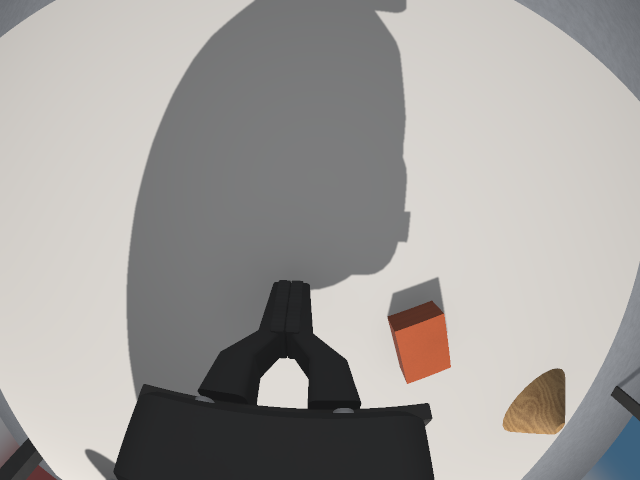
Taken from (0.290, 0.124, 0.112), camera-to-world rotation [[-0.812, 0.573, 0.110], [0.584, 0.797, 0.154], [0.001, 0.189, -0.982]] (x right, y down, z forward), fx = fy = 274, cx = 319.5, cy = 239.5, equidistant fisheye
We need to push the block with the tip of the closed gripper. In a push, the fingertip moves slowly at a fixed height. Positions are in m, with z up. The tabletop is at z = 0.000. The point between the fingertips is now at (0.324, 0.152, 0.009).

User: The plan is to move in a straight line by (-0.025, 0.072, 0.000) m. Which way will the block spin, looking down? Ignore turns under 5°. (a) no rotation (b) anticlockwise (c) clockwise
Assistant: b
